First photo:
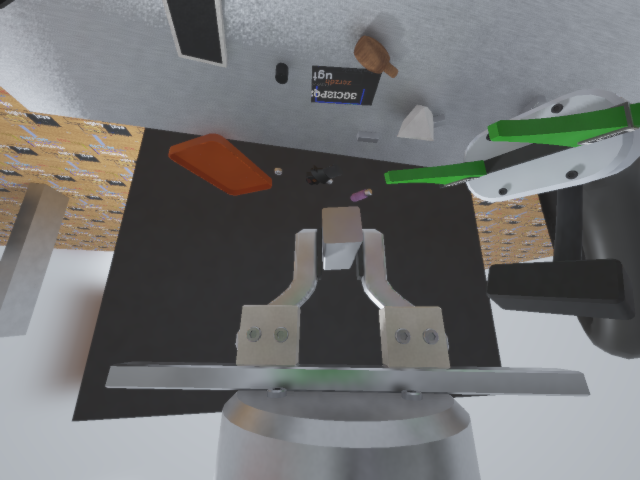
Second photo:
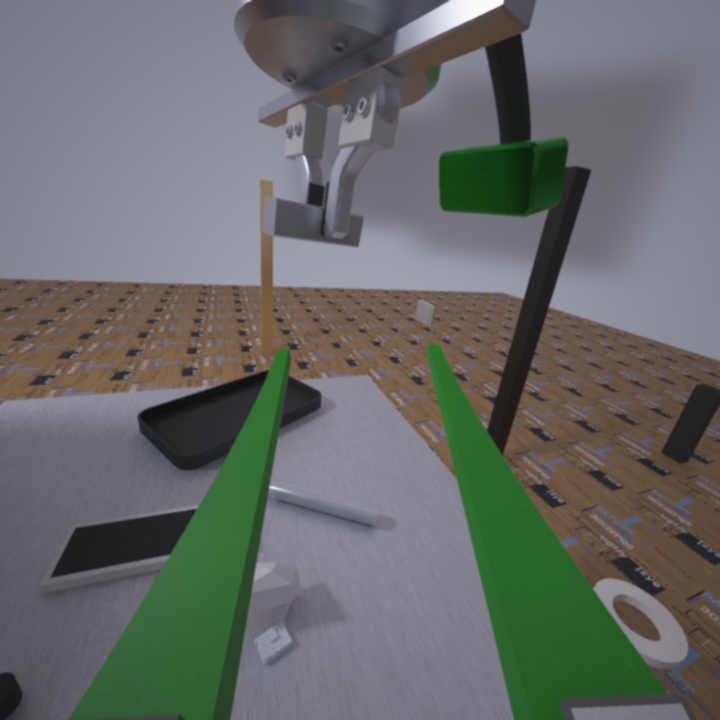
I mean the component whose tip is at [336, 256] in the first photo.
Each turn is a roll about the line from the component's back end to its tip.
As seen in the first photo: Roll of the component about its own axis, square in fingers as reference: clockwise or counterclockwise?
Counterclockwise

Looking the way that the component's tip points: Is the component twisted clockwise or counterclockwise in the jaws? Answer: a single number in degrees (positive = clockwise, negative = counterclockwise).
-4

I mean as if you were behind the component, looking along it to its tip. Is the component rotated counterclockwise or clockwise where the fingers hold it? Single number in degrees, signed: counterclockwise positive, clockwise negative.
+4

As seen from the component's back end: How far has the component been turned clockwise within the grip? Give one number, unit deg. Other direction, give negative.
-4
